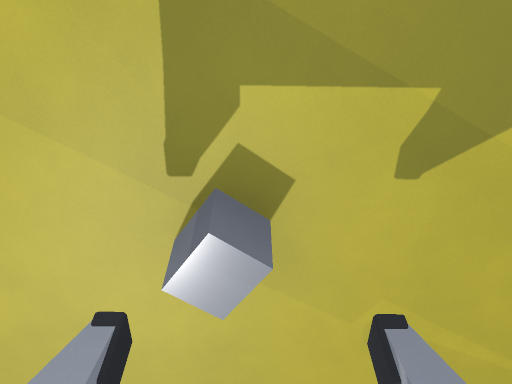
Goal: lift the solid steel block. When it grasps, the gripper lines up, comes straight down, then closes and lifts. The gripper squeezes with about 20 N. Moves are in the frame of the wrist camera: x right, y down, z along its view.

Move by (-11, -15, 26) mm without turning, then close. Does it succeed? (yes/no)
yes

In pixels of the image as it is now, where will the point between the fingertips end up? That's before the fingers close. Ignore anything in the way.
(219, 259)

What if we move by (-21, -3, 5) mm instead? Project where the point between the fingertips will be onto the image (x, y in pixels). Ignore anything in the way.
(179, 314)

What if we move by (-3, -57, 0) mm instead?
(239, 129)
